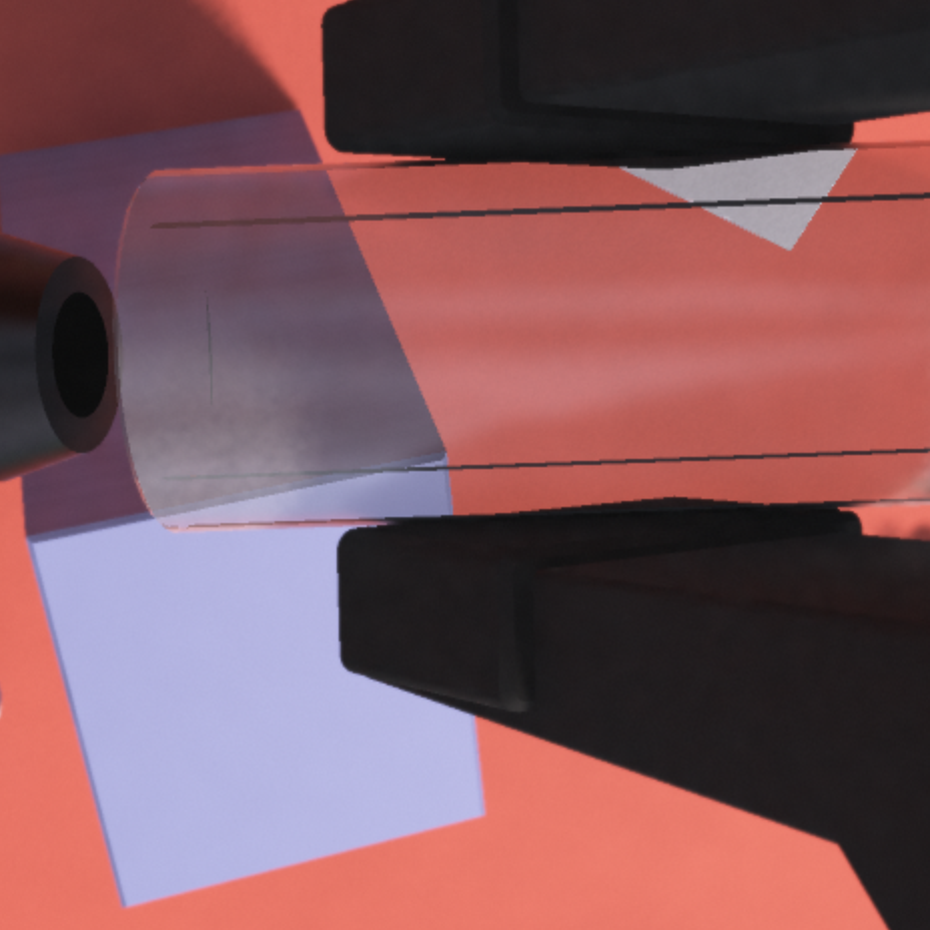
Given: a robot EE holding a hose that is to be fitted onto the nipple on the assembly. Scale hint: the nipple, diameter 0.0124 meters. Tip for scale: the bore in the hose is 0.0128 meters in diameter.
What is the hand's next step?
Tilt the hose's back end 7.0° towards the camera, pivoting on its leading end. Shift the hose 1.6 mm towards the camera. Then slide it straight on.

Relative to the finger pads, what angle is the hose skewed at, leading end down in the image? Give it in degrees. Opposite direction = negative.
+0.8
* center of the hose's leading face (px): [167, 351]
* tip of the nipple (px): [81, 354]
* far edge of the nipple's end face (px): [123, 353]
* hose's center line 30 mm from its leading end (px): [771, 329]
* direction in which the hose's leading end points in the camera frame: [-1.00, 0.04, 0.01]
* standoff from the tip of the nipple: 3.7 mm
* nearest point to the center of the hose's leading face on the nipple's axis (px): [153, 353]
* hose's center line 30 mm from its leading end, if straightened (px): [770, 337]
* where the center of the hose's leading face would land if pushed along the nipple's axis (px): [95, 353]
